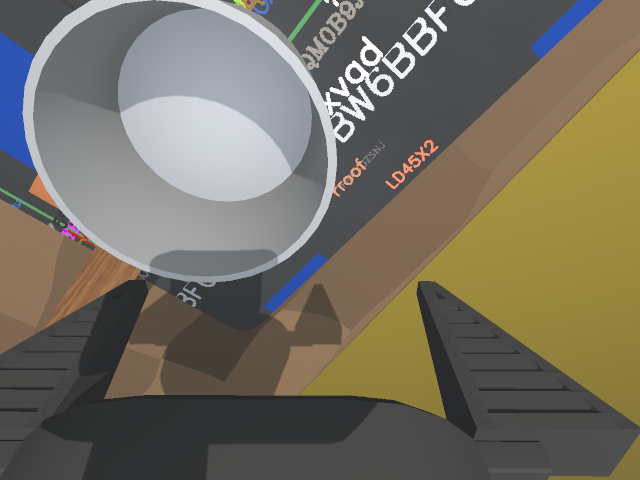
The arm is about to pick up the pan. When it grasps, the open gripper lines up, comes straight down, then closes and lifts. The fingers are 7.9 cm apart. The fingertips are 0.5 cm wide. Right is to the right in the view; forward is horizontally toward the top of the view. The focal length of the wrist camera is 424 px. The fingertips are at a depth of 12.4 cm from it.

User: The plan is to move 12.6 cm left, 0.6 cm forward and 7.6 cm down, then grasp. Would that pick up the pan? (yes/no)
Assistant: yes

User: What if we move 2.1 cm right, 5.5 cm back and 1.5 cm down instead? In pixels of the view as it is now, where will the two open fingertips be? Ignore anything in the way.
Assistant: (245, 371) and (447, 371)

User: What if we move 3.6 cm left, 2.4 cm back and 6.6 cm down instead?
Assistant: (128, 234) and (303, 235)
